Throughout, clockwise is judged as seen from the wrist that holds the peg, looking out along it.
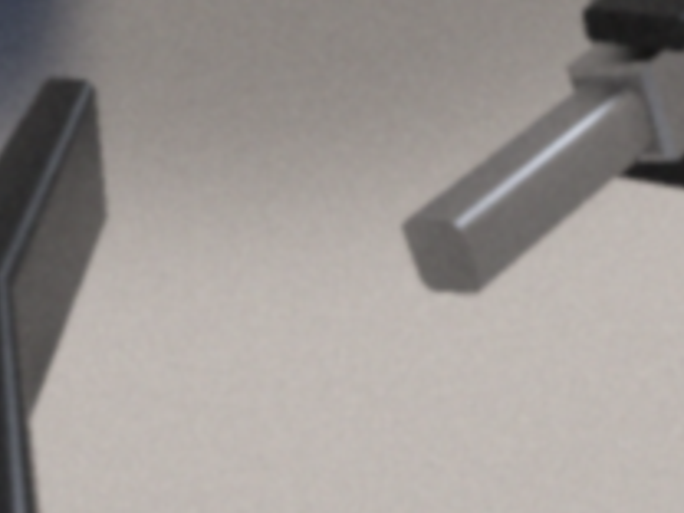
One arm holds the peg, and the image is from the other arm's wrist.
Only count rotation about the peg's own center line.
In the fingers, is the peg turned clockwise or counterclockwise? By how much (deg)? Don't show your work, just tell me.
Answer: 9° clockwise
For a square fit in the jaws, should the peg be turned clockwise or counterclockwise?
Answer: Counterclockwise
